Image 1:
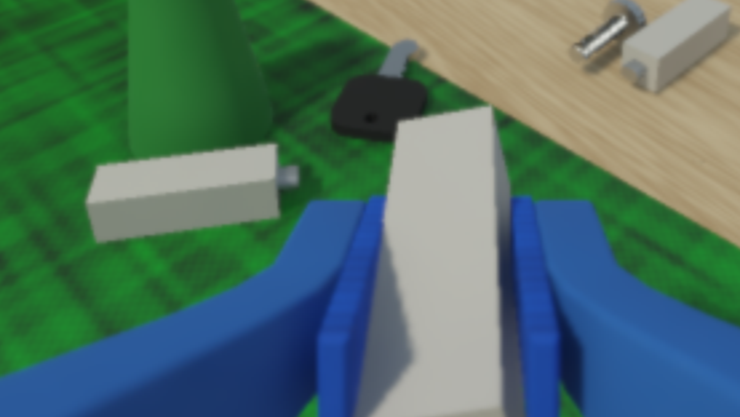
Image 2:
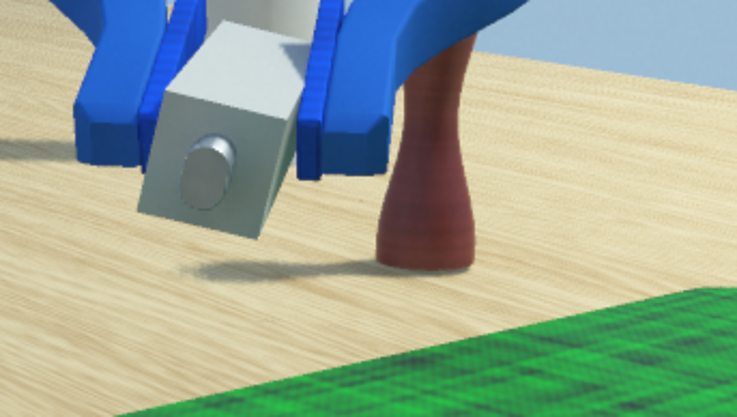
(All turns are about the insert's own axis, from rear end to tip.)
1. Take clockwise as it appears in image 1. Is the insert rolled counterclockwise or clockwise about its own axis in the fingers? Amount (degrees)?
counterclockwise, 12°
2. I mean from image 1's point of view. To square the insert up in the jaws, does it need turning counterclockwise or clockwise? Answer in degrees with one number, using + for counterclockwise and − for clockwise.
-12
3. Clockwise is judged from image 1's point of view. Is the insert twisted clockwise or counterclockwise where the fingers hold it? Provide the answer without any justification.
counterclockwise
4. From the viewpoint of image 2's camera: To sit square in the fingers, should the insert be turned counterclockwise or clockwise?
counterclockwise
